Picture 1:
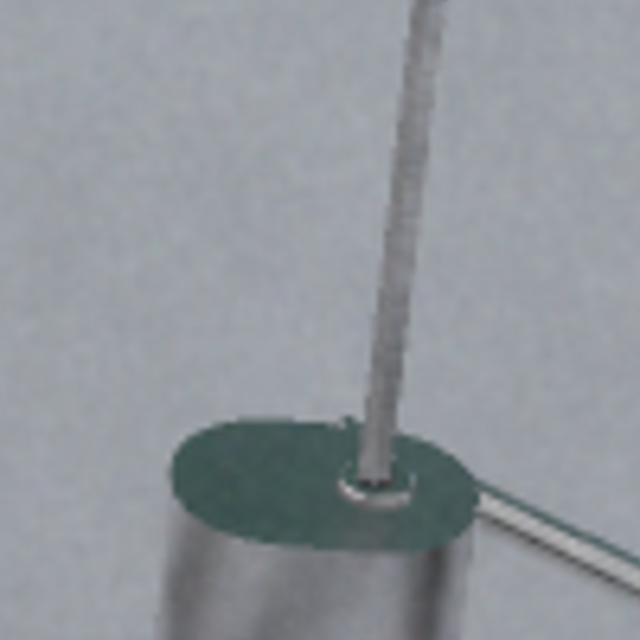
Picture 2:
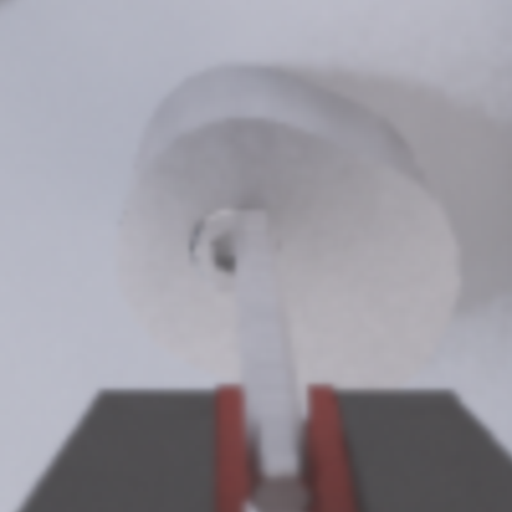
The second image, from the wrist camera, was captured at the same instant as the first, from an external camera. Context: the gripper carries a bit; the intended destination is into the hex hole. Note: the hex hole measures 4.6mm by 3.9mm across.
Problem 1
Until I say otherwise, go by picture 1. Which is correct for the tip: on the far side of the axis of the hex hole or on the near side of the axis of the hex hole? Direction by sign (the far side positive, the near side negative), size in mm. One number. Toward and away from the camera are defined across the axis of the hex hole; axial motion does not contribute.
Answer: -3
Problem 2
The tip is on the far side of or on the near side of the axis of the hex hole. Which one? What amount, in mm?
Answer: 3 mm to the near side
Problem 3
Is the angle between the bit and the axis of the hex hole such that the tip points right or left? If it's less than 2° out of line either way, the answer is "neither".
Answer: neither
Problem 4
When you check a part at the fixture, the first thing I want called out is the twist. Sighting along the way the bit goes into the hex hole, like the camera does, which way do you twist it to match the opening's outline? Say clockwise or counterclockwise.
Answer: clockwise
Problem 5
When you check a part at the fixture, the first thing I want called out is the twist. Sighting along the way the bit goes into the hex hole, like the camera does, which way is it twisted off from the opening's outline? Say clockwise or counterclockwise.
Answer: counterclockwise
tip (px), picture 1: (374, 474)
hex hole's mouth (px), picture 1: (376, 478)
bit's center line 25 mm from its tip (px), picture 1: (399, 259)
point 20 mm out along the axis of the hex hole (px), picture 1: (396, 306)
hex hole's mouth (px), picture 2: (234, 251)
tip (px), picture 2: (253, 227)
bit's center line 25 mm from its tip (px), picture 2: (260, 295)
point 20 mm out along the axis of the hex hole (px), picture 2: (236, 308)
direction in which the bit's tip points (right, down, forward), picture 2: [-0.01, -0.29, 0.96]
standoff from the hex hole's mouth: 2 mm
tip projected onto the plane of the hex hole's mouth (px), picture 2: (253, 222)
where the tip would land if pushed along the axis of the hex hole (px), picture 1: (371, 494)
